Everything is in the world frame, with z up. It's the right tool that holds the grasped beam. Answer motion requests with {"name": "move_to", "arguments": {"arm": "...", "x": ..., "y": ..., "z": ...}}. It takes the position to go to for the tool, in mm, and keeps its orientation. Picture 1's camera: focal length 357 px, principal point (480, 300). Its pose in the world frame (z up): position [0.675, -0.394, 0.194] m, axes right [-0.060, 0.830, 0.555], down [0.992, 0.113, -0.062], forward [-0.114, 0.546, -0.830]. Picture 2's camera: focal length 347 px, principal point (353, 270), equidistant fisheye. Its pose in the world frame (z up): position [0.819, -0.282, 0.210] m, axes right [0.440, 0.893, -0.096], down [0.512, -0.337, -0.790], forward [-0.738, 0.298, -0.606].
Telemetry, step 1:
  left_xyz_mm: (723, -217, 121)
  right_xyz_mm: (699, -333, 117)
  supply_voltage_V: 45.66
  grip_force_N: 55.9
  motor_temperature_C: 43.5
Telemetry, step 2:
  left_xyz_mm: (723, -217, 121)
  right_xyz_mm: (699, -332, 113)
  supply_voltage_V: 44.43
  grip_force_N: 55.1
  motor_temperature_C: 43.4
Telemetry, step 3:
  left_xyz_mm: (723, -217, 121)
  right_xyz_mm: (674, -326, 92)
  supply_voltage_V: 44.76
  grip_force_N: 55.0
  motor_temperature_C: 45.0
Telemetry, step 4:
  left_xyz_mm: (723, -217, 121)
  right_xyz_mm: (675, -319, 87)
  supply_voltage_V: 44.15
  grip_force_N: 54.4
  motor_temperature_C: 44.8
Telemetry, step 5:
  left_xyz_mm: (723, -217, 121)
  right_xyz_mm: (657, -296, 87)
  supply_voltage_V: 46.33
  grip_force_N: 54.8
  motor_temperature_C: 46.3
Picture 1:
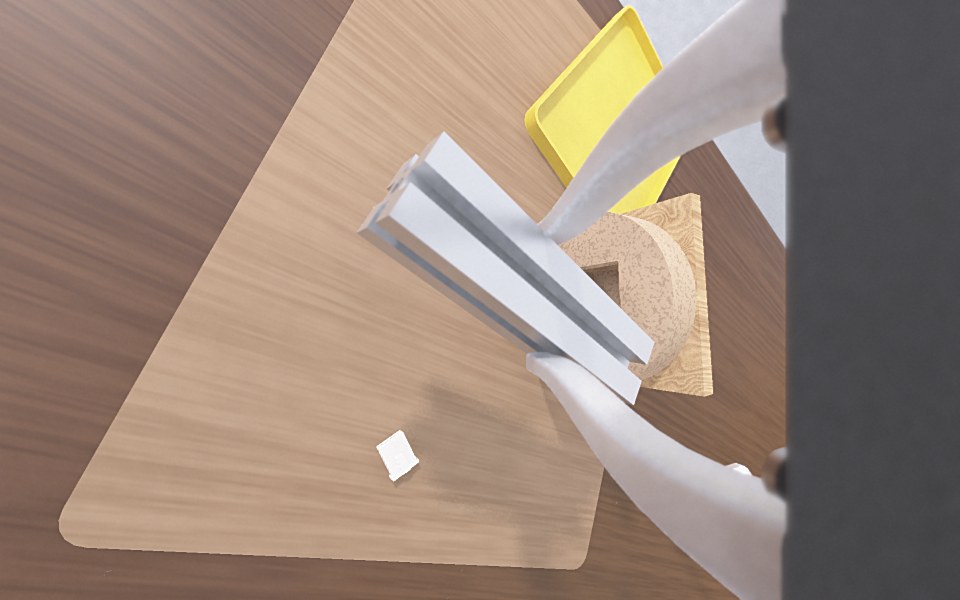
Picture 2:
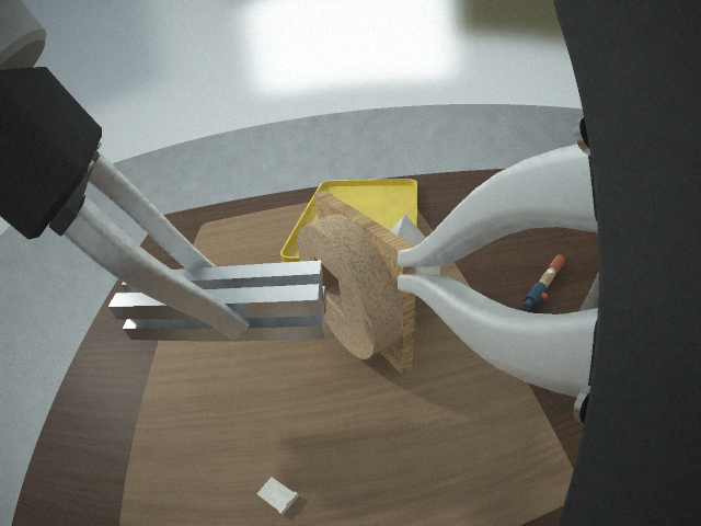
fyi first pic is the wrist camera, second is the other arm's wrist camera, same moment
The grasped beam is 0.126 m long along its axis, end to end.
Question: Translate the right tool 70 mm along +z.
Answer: {"name": "move_to", "arguments": {"arm": "right", "x": 657, "y": -296, "z": 157}}
